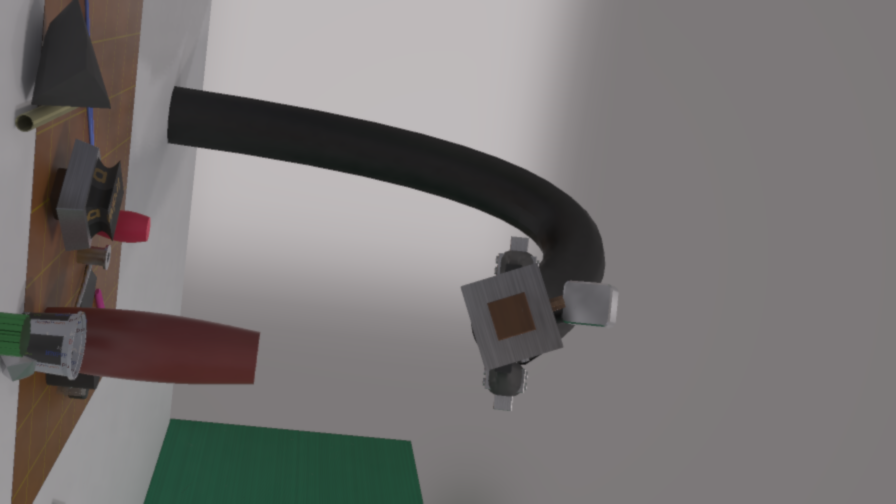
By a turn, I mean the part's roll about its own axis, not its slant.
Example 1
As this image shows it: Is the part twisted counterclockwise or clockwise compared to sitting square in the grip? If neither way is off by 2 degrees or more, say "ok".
counterclockwise
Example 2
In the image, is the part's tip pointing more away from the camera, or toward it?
toward
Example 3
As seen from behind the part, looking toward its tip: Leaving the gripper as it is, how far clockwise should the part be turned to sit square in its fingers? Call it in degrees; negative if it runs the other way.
-23
